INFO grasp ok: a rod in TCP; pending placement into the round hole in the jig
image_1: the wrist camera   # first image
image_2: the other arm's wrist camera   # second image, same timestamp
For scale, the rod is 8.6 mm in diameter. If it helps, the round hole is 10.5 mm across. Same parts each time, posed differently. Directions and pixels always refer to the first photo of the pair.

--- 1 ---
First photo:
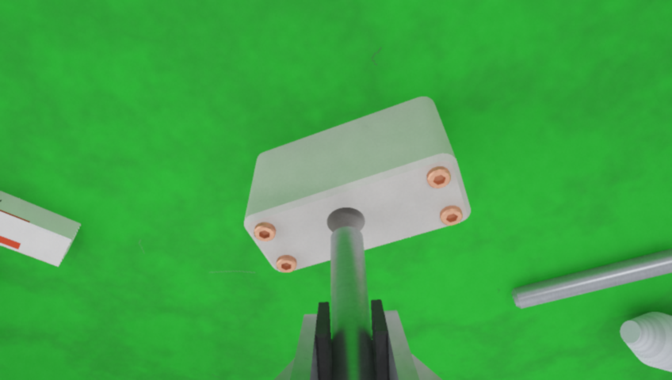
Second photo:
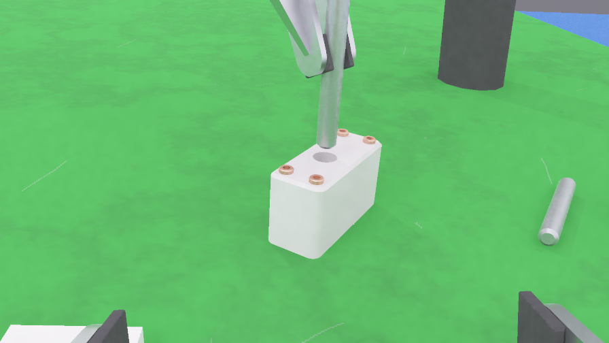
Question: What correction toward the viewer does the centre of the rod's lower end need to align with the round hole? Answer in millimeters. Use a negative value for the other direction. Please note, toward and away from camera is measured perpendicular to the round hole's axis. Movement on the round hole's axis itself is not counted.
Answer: 0.0

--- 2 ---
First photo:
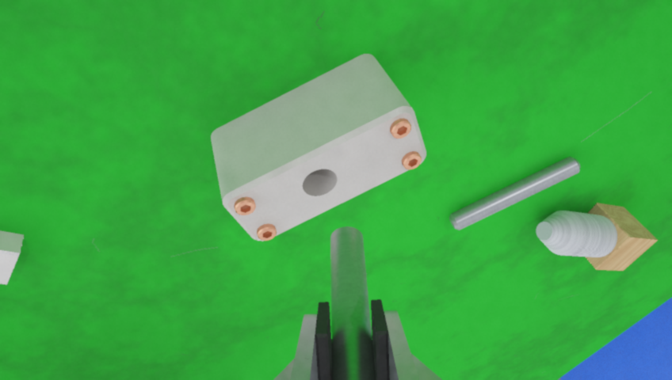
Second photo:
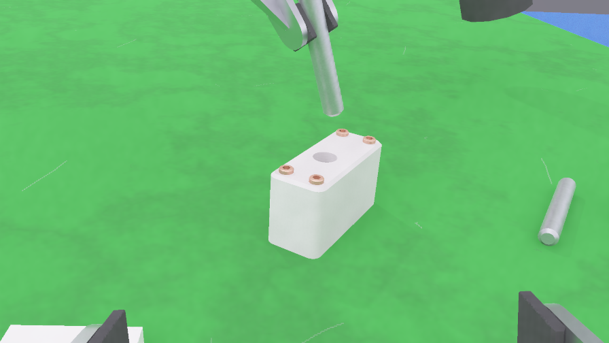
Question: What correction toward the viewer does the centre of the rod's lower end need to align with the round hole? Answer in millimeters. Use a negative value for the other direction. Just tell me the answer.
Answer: 1.8
